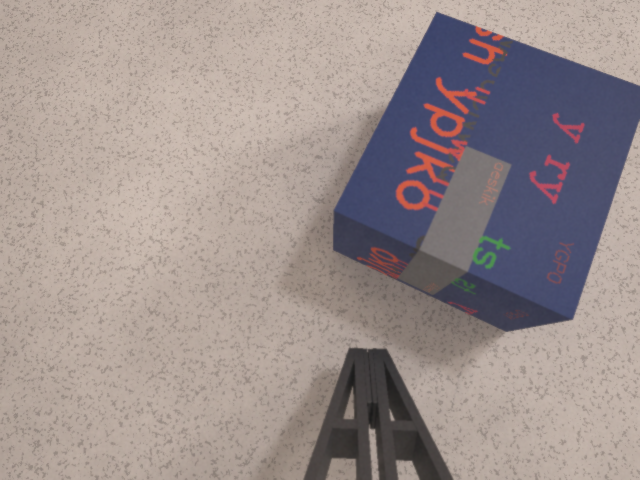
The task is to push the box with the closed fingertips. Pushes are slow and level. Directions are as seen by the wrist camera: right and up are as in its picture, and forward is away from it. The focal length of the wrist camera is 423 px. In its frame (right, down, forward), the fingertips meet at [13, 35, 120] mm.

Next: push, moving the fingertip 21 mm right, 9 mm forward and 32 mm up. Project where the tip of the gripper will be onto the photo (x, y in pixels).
[432, 247]

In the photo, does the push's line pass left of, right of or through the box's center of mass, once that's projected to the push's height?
Through it

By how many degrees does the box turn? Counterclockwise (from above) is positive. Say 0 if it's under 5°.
0

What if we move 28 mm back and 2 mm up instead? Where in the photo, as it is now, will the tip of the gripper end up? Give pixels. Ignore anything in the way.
[381, 391]
